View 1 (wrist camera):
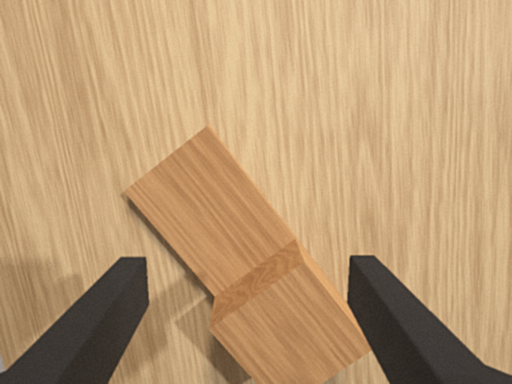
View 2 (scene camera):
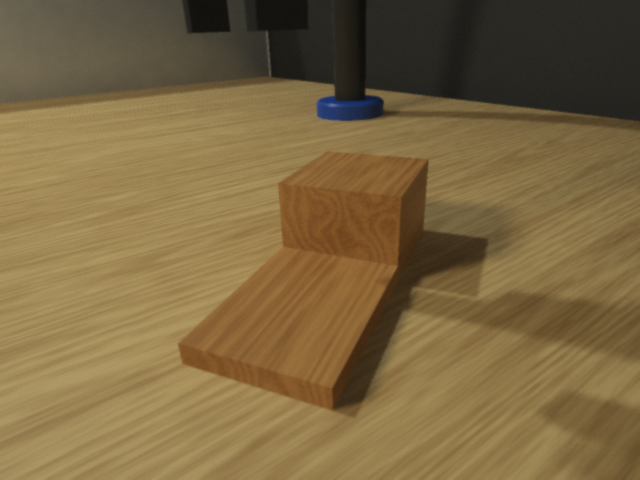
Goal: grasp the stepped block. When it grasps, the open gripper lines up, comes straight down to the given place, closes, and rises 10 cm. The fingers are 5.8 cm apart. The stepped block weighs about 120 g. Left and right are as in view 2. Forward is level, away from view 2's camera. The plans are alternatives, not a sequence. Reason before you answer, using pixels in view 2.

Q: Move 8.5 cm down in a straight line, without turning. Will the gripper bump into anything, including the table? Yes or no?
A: Path of the gripper's tip: [237, 31] to [260, 256]
Height above the table: 10.7 cm to 2.2 cm
Nothing is in the way.
Answer: No

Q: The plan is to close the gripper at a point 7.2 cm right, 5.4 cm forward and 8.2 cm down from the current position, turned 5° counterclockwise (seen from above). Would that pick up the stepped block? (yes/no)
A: Open fingertips: [373, 185] and [452, 216]
Their height above the table: 2.5 cm
Way in: a finger hits the stepped block at [362, 157].
Answer: no
